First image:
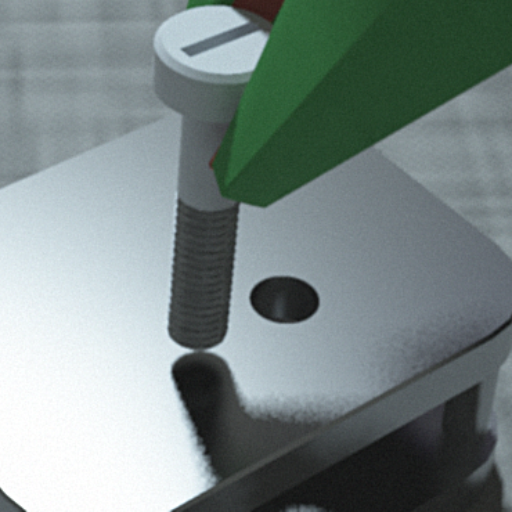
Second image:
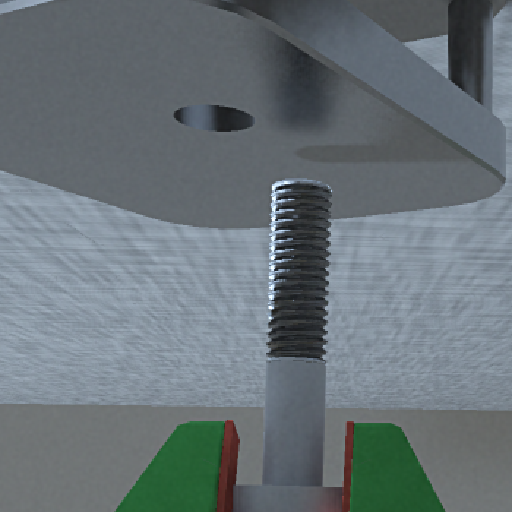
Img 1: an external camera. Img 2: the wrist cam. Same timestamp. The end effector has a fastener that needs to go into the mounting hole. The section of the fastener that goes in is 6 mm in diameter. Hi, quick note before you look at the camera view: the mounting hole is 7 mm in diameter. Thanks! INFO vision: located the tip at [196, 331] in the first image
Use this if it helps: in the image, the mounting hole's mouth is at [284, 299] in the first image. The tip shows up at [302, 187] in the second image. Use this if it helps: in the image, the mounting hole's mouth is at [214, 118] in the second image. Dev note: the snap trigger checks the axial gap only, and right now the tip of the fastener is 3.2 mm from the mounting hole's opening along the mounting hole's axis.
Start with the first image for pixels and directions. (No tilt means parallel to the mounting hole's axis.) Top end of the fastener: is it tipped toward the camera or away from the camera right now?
away
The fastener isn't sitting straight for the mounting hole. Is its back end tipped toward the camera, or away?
Away
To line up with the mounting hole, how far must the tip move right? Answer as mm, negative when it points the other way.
8.3
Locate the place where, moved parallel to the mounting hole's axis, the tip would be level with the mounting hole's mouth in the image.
[195, 355]
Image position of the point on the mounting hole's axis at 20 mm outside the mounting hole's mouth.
[298, 142]
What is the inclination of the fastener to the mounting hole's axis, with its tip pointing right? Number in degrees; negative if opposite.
-1
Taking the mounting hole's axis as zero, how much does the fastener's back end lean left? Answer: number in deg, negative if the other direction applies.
-1
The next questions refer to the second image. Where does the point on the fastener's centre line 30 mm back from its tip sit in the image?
[292, 496]
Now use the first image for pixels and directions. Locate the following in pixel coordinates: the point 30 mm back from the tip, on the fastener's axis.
[218, 74]
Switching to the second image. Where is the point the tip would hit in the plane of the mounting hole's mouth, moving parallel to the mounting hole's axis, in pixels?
[302, 154]
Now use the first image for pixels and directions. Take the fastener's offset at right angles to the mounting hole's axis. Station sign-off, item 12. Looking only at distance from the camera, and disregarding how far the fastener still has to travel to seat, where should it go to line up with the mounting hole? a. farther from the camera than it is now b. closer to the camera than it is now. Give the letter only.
a
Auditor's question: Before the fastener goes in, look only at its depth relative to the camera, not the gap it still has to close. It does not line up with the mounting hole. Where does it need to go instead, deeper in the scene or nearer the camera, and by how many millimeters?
Deeper in the scene, 8.7 mm
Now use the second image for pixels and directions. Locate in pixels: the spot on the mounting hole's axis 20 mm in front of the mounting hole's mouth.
[212, 347]
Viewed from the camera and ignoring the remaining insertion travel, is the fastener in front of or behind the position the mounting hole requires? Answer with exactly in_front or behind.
behind
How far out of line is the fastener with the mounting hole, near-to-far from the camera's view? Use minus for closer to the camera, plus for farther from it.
+9.0 mm
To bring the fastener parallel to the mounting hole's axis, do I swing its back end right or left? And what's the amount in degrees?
Right, 1°
